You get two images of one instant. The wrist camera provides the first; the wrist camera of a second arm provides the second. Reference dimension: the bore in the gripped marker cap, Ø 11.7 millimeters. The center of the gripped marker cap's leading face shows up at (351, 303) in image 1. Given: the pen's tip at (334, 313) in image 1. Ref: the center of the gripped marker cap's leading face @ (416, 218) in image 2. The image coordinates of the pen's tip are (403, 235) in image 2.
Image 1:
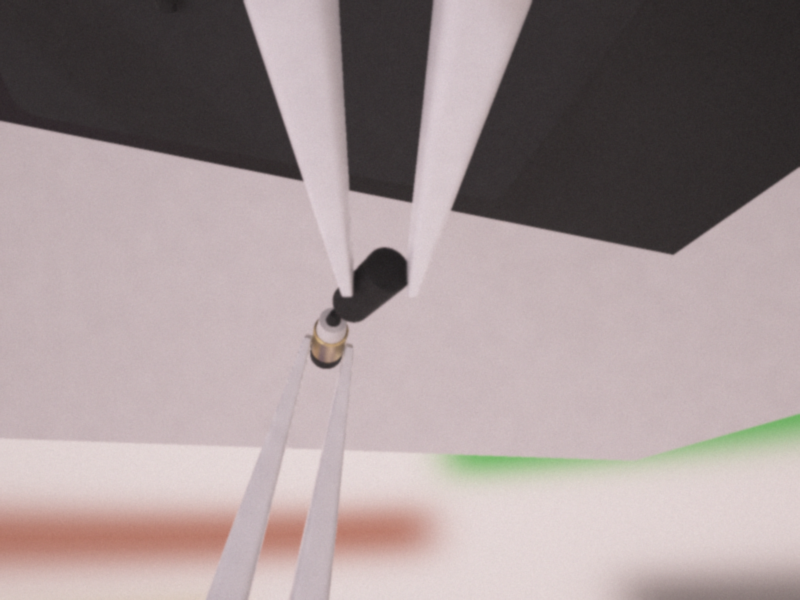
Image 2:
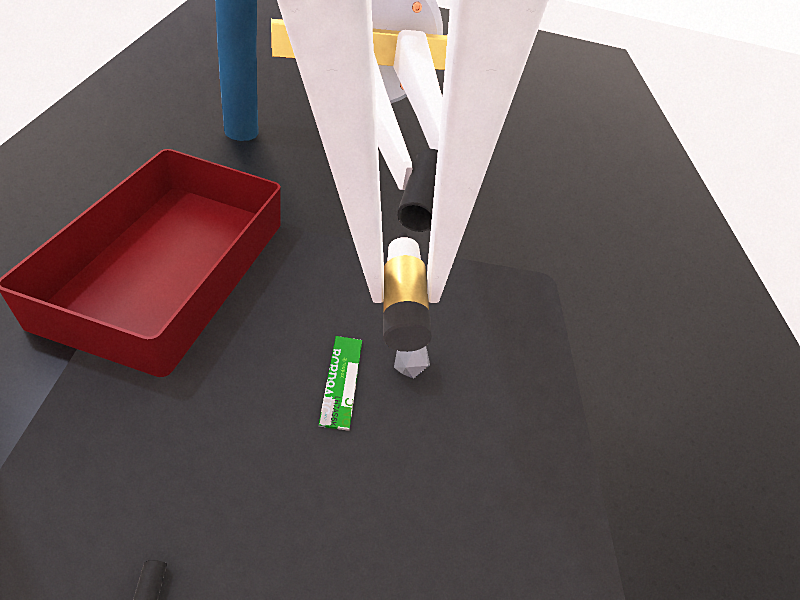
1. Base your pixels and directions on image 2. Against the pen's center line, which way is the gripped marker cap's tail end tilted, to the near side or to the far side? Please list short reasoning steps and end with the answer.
Leading end at (416, 218)
20 mm back along its center line: (427, 180)
If it were straight, that would be at (413, 181)
The difference has a component of 1.5 px to the near side
At about 2.2 px/mm, that's 1.5 / 2.2 = 0.7 mm
Its tail end leans asin(0.7 / 20) = 2° that way, so its leading end points to the far side
=> Near side

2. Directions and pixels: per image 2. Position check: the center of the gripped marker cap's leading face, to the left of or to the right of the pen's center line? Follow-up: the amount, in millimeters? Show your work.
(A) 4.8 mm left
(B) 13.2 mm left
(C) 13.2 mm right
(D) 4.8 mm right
Leading end at (416, 218), pen at (403, 235)
Gap along the axis ≈ 9.3 mm
Pushed straight on, it lands at (417, 236)
Its miss has a component of 14.3 px right
Scale that way ≈ 3.01 px/mm
Offset = 14.3 / 3.01 = 4.8 mm
=> D
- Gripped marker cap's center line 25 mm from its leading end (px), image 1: (382, 275)
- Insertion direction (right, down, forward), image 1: [-0.20, 0.45, 0.87]
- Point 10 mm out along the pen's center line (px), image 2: (402, 215)
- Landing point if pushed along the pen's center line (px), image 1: (348, 314)

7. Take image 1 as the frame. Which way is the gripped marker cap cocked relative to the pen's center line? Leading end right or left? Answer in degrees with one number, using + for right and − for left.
-15
